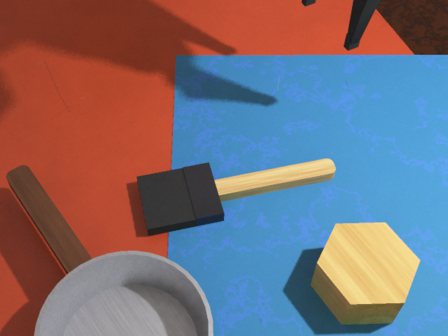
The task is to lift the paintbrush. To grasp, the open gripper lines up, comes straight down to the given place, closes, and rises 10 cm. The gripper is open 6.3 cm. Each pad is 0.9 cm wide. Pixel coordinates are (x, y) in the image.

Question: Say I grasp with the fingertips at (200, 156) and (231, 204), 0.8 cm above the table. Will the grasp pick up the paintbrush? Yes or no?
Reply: Yes
